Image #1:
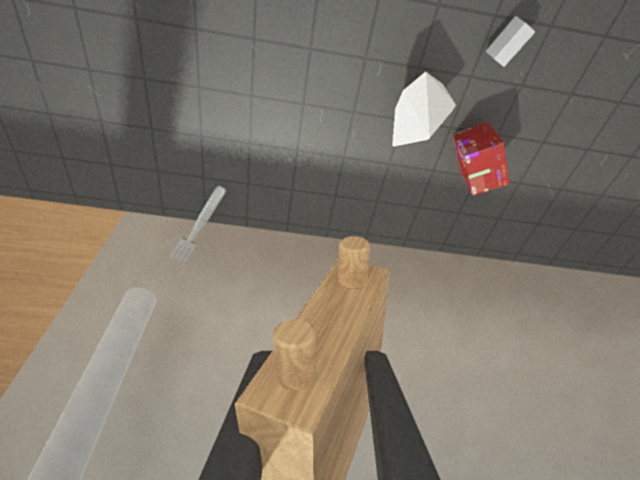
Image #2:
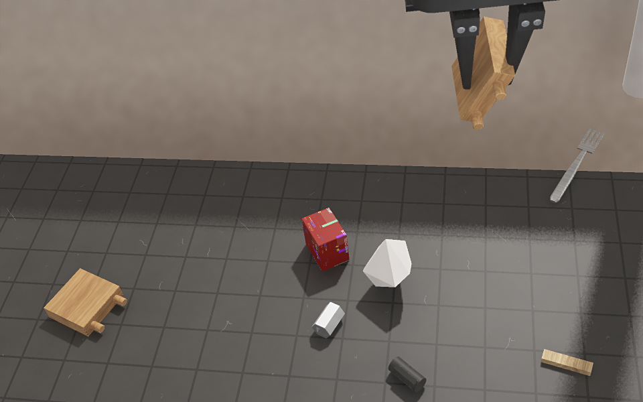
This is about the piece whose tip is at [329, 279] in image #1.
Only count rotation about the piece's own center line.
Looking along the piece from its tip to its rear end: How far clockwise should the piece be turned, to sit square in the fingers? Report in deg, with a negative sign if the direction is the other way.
-23
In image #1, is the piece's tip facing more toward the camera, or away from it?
toward
